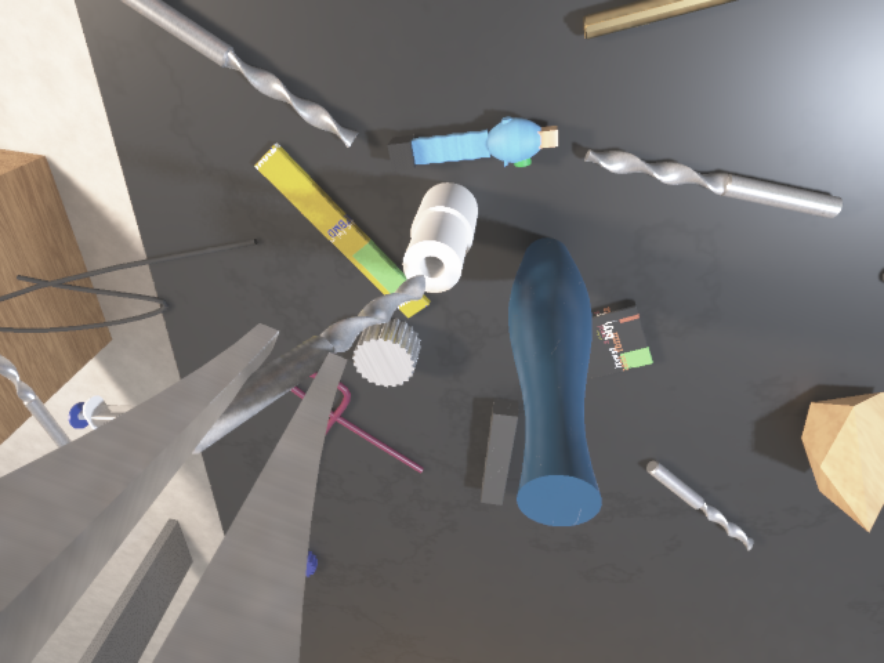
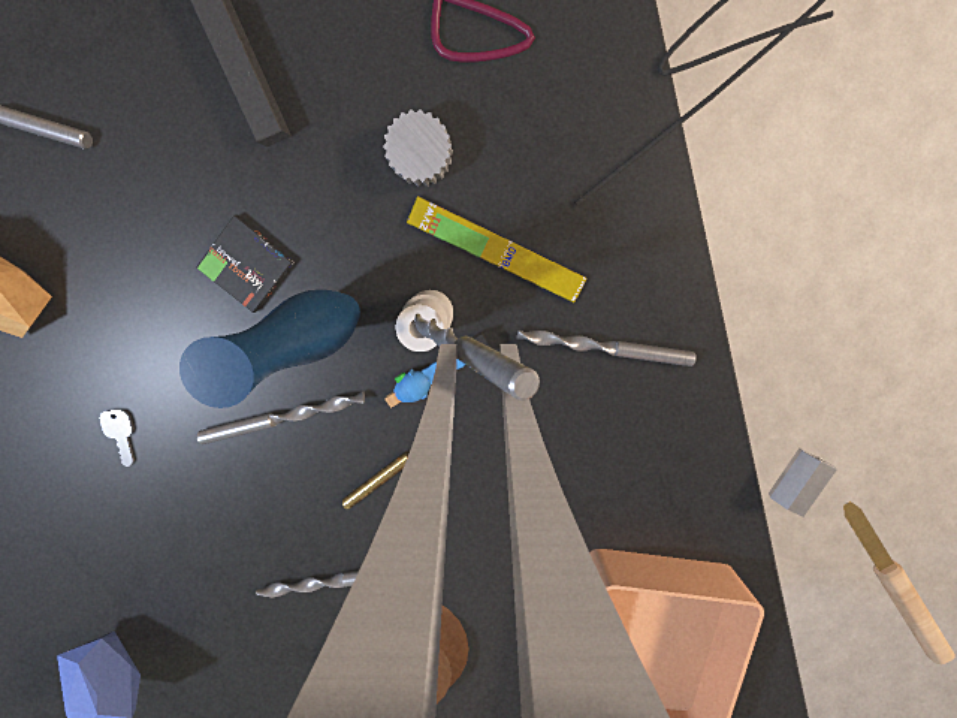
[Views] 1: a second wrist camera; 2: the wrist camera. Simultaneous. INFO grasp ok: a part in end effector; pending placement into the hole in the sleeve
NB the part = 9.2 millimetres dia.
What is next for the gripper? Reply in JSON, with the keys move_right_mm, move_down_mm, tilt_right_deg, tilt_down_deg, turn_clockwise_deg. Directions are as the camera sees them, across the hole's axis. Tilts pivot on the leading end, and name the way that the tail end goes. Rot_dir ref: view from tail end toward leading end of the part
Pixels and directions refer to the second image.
{"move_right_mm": -1.4, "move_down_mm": 4.4, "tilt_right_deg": -22, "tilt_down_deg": -1, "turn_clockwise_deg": 0}
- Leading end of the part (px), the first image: (421, 284)
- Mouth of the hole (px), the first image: (431, 267)
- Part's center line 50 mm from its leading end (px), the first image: (342, 335)
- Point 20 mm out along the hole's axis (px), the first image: (423, 294)
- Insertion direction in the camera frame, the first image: [0.14, -0.59, 0.80]
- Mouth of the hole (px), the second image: (419, 328)
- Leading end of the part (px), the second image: (420, 322)
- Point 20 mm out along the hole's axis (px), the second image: (414, 335)
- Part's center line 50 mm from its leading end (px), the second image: (455, 342)
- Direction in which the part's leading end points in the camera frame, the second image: [-0.37, -0.23, 0.90]
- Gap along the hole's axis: 8 mm
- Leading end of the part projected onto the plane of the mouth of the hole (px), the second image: (422, 319)
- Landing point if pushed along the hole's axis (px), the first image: (424, 274)
